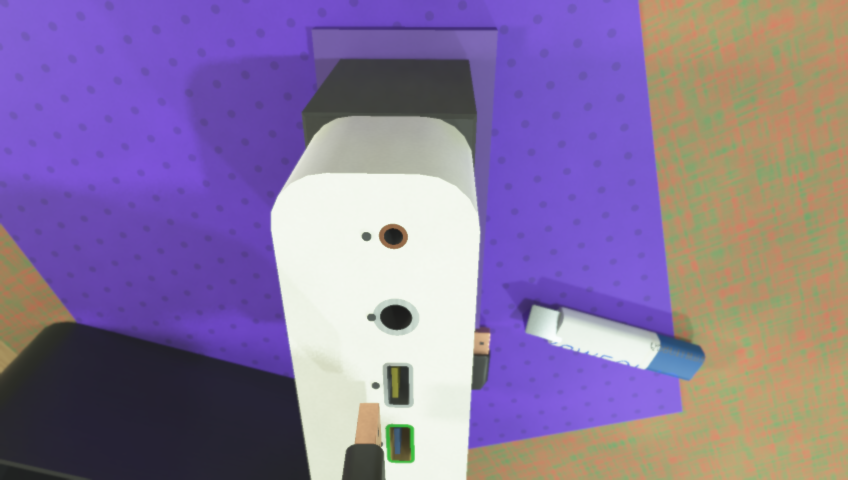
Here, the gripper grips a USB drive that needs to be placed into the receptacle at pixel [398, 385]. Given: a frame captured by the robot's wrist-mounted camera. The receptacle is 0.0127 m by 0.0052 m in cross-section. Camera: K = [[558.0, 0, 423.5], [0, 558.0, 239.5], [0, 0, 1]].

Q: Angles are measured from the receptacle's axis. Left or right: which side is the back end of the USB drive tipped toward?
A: Right
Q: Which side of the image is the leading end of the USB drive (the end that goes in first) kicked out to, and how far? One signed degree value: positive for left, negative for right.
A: 2.1°
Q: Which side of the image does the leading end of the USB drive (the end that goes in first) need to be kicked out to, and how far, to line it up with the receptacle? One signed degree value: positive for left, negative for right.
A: -2.1°
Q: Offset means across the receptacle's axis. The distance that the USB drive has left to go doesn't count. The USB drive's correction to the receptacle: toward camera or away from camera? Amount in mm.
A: Toward camera, 5 mm.
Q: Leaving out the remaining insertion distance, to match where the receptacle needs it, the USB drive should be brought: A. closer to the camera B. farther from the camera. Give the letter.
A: A
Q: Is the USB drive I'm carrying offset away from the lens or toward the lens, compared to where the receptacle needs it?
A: It's offset away from the lens.
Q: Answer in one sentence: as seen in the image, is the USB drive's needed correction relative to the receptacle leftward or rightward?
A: Its needed correction is rightward.
